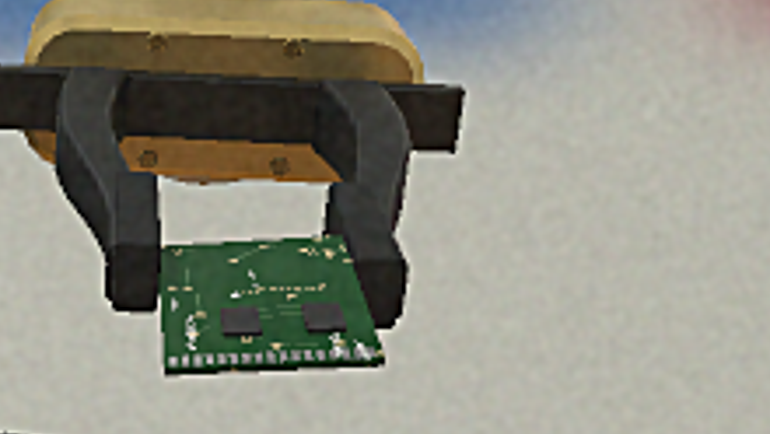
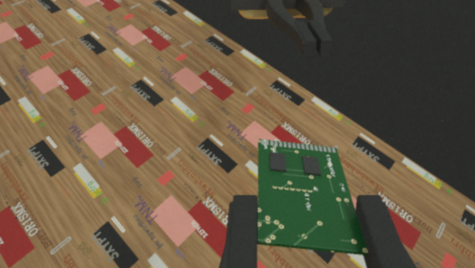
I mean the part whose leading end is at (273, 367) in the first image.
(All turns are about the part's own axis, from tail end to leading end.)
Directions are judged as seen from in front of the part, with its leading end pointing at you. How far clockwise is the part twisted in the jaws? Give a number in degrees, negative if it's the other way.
-8
